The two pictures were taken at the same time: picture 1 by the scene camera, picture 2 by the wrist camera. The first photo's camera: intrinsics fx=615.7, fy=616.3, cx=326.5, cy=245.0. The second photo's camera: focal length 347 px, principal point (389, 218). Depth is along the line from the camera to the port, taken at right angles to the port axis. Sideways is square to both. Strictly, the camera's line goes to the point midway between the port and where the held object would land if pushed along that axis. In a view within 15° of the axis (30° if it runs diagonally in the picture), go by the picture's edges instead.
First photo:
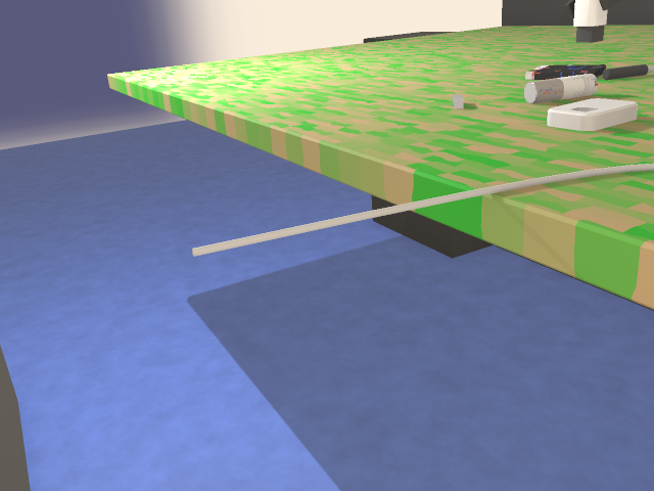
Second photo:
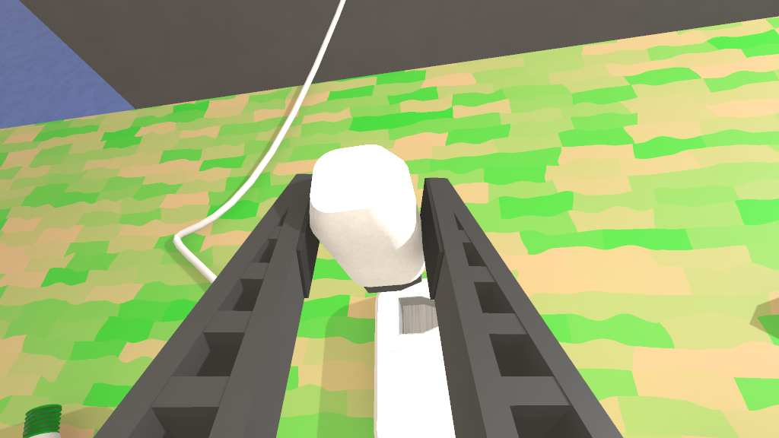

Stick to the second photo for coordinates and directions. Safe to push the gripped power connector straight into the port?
Yes. It's lined up and straight, so guide it straight in.
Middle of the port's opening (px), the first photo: (583, 109)
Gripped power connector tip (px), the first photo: (588, 41)
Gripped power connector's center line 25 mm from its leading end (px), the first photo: (591, 6)
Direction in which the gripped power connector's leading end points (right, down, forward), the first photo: [0.08, 0.93, 0.37]
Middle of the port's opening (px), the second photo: (418, 314)
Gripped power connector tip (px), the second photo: (394, 267)
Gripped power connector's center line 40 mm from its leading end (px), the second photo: (355, 186)
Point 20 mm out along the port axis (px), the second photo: (410, 299)
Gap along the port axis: 50.7 mm
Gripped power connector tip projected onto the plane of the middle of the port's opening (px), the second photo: (418, 314)
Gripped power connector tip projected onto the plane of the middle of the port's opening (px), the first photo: (583, 109)
